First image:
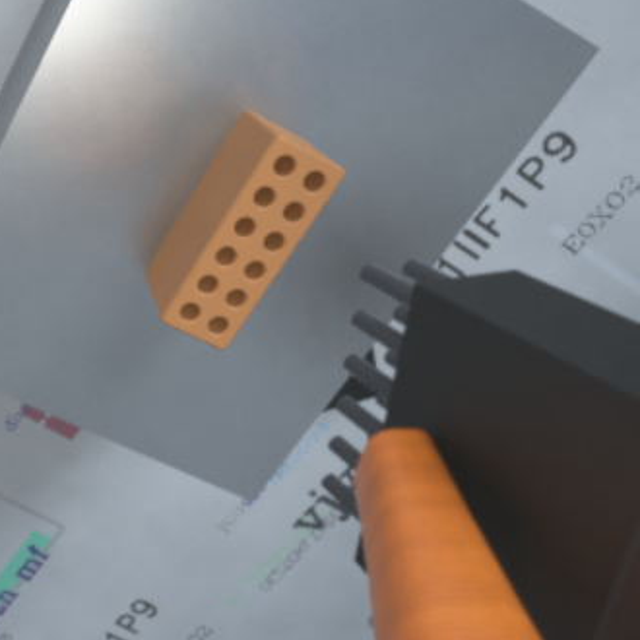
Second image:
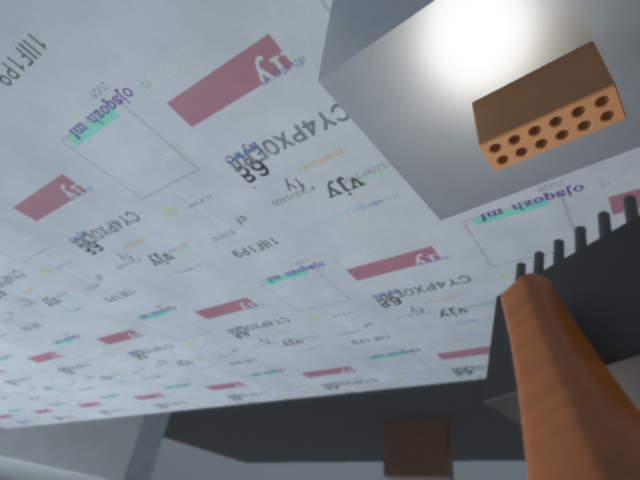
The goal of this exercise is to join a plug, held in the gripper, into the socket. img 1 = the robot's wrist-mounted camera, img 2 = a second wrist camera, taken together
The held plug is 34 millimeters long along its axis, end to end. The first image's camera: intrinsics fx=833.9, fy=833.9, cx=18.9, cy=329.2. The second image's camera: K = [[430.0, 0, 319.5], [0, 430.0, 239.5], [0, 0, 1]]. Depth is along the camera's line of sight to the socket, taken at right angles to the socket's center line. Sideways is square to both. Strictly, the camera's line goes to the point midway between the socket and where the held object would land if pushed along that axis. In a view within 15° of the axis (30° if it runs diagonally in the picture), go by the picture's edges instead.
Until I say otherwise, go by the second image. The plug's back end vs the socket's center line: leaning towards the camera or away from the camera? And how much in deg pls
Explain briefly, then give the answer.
If it were straight, the plug would be seen about 56° from end-on
It's seen about 43° from end-on
Its back end leans 56 - 43 = 13° towards the camera, so its leading end points away from the camera
Answer: Towards, 13 degrees
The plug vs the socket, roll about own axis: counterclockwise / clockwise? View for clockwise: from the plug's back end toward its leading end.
Counterclockwise
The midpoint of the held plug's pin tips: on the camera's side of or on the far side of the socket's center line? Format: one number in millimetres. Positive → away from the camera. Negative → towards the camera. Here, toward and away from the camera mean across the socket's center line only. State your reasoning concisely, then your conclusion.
The second image: leading end at (579, 242), socket at (549, 133)
The first image: leading end at (367, 379), socket at (250, 250)
Let g be the gap along the axis, d the offset away from the second image's camera, and s the offset to the right in the second image
s ≈ -0.8 mm
In the second image it looks 22.7 mm out along the axis: 0.69 g + 0.73 d = 22.7
In the first image it looks 18.7 mm out along the axis: 0.43 g - 0.86 d + 0.29 s = 18.7
Solving: g = 36.7 mm, d = -3.6 mm
Answer: -3.6
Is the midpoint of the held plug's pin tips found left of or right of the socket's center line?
Left
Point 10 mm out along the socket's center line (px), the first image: (268, 275)
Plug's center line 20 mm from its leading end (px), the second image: (582, 323)
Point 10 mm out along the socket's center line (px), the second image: (557, 160)
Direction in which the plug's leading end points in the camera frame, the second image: [0.36, -0.68, 0.64]
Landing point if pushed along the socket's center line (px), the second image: (542, 124)
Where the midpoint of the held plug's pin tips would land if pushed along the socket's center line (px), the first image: (273, 258)
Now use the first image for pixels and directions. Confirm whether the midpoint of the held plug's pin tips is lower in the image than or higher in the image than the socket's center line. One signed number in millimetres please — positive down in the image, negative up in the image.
+1.3
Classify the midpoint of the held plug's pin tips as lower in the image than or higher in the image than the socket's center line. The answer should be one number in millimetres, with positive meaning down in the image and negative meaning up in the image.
+1.3
